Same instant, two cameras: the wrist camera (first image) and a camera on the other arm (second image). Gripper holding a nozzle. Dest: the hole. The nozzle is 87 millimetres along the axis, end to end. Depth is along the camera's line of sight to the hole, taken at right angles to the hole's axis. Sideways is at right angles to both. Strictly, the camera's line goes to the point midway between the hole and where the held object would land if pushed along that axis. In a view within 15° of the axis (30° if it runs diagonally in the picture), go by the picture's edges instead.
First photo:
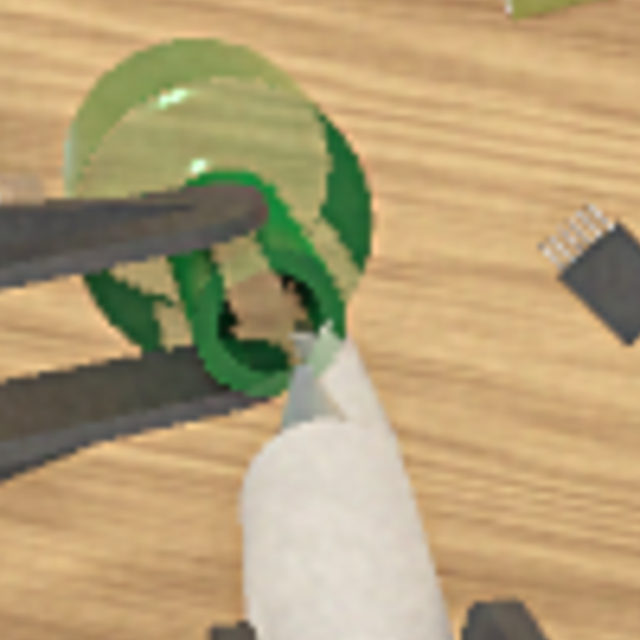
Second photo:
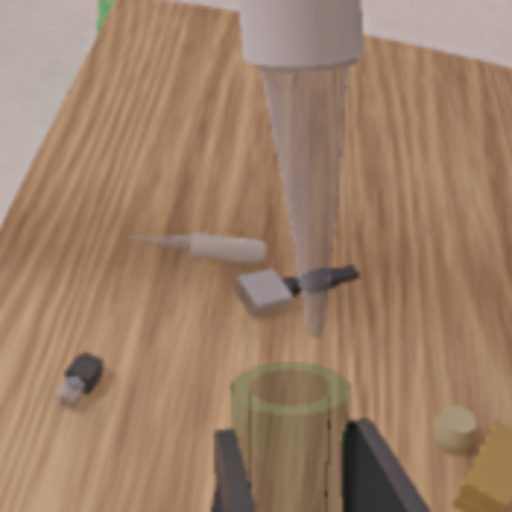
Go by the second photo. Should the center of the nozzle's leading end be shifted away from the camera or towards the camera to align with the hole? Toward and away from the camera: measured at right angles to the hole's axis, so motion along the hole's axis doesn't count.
Towards

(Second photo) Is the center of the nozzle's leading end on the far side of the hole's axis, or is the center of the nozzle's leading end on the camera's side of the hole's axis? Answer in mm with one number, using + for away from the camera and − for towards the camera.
2.8

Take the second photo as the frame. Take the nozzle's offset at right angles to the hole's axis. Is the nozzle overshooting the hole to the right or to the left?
right

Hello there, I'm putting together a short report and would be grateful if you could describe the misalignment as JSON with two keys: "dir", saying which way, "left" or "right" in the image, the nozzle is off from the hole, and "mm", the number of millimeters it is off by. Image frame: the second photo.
{"dir": "right", "mm": 3.6}

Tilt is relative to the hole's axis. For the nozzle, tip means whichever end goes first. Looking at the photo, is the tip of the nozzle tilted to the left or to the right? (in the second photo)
To the right.

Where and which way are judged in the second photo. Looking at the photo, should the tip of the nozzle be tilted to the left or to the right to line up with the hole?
To the left.

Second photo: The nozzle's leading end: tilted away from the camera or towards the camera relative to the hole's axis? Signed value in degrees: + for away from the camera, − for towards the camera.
6

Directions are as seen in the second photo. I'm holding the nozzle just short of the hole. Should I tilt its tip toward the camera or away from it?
Toward the camera.
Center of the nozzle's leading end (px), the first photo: x=303, y=373
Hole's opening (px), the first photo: x=270, y=322
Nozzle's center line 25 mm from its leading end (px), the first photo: x=316, y=448
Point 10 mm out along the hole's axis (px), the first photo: x=283, y=350
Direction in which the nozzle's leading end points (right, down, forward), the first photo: [0.13, -0.35, 0.93]
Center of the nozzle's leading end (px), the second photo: x=316, y=334
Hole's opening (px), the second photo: x=290, y=386
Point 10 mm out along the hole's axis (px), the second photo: x=290, y=320
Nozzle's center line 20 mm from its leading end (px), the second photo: x=311, y=200
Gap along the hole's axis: 6.9 mm
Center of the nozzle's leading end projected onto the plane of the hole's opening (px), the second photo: x=315, y=378
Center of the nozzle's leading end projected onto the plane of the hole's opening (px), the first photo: x=294, y=354

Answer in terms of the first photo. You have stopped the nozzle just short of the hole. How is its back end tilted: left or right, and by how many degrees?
Left, 5°

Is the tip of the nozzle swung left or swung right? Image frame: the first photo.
It's swung right.
